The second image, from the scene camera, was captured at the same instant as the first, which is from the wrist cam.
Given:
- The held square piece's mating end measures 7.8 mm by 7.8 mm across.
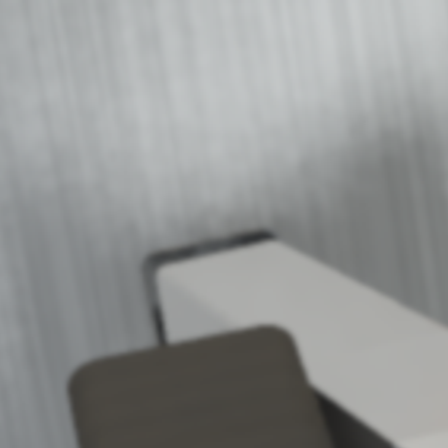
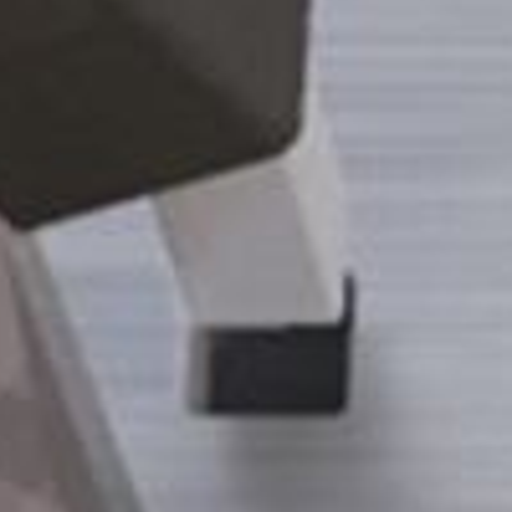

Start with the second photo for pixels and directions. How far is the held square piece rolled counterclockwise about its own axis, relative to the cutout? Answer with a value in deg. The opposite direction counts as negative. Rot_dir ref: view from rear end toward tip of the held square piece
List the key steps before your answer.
Across its tip, its midline runs from (206, 261) to (335, 257)
Matched to the cutout, that would run from (206, 261) to (335, 258)
So it's rolled about 0°
Answer: 0

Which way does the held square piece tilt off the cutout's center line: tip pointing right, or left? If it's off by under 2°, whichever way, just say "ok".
Right

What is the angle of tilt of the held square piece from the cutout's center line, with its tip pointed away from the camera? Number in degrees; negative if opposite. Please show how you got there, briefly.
If it were straight, the held square piece would be seen about 33° from end-on
It's seen about 27° from end-on
Its rear end leans 33 - 27 = 6° toward the camera, so its tip points away from the camera
Answer: 6

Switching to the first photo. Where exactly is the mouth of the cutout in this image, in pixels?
(220, 306)

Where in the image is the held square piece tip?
(226, 313)

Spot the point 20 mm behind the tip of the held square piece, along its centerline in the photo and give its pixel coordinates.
(316, 377)

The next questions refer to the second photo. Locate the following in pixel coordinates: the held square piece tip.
(270, 259)

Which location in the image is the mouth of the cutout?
(270, 343)

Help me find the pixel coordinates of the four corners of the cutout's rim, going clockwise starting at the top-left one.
(194, 274), (355, 274), (346, 414), (183, 413)

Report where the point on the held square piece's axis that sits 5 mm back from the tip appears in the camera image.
(256, 217)

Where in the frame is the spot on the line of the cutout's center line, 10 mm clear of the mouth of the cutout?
(254, 240)

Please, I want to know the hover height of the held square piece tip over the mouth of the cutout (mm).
7.6

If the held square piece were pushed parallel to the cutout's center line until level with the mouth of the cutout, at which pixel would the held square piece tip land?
(282, 338)

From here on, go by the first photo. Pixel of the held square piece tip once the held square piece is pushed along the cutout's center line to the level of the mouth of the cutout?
(213, 297)

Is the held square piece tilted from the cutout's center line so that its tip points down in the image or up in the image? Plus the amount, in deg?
2° up
